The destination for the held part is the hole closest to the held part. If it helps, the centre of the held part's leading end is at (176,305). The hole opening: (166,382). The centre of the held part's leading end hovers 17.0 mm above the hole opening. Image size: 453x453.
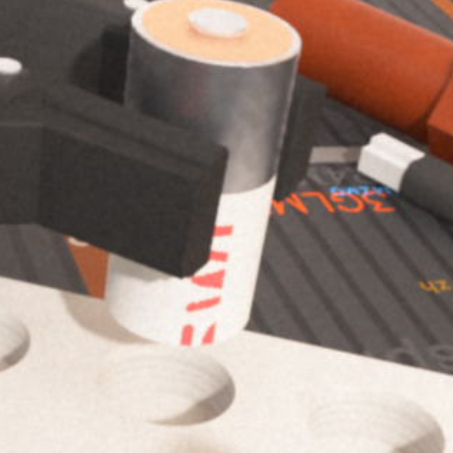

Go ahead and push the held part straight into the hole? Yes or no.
Yes. It's lined up and straight, so guide it straight in.

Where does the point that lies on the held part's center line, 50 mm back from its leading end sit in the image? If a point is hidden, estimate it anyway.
(217,27)

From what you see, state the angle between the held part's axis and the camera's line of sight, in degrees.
58 degrees

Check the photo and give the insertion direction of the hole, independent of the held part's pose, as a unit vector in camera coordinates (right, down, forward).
[-0.13, 0.74, 0.66]

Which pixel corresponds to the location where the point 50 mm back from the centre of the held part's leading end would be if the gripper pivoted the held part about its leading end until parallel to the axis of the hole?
(218,27)

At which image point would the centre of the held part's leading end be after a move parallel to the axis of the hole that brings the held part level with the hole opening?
(165,381)
